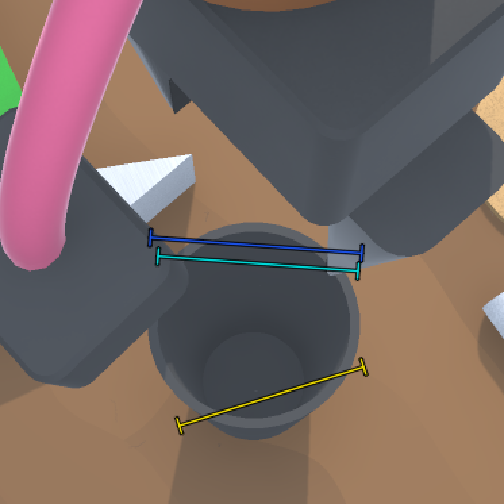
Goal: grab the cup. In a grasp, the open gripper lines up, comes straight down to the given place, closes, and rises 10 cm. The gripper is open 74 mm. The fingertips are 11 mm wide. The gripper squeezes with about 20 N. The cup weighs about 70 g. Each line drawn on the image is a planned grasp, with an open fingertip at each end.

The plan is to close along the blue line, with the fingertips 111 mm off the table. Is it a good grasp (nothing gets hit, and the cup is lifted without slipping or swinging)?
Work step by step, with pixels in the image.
Open fingertips: (150, 237) and (361, 253)
Way in: clear.
Between the pads: nothing. They close 5 mm short of it.
Answer: No.
